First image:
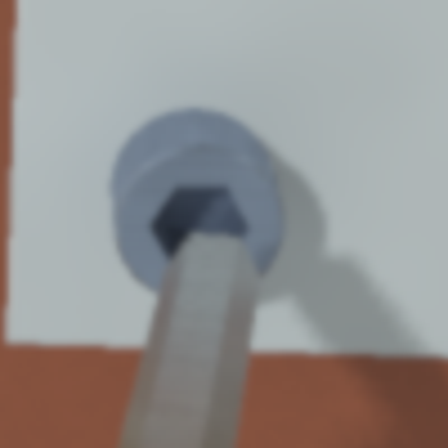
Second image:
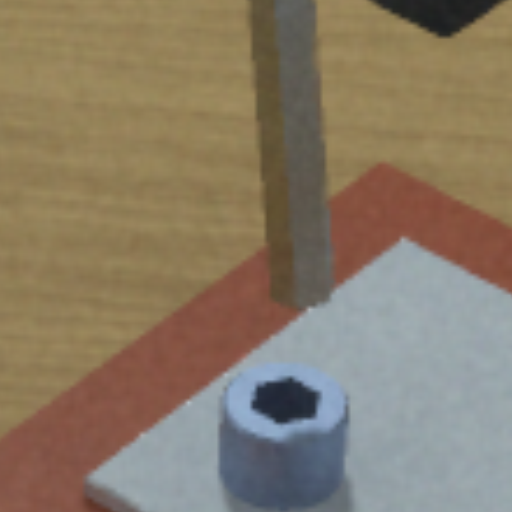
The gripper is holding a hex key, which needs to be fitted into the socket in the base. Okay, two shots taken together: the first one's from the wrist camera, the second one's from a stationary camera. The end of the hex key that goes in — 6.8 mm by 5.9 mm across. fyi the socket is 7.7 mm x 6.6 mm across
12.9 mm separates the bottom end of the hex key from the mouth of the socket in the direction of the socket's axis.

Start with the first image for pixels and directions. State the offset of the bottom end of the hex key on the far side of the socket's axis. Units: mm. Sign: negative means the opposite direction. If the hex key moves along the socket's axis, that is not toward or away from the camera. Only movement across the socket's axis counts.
-1.5
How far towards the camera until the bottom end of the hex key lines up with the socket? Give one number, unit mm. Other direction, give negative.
-1.5
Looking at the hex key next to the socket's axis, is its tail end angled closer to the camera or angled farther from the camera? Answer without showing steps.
closer
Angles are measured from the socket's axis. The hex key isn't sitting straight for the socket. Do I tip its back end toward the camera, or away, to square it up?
Away
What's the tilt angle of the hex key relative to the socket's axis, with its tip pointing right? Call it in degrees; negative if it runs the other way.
+8
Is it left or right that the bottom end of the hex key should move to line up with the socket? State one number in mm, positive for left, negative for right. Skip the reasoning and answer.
+0.4
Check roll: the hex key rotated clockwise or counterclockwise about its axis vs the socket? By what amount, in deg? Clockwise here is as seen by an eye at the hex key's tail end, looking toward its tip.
1° clockwise
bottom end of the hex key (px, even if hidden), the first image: (213, 272)
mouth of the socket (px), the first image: (199, 227)
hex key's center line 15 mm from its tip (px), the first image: (195, 358)
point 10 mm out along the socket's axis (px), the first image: (208, 277)
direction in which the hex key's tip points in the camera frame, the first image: [0.16, -0.37, 0.92]
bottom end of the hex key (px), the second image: (302, 294)
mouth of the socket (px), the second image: (285, 400)
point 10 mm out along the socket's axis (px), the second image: (290, 324)
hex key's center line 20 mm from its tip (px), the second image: (290, 124)
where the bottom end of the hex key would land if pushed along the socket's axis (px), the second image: (295, 393)
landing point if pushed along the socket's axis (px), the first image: (201, 207)
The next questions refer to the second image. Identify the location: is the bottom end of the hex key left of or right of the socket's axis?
right
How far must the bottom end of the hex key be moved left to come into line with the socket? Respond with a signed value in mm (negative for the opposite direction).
+1.0
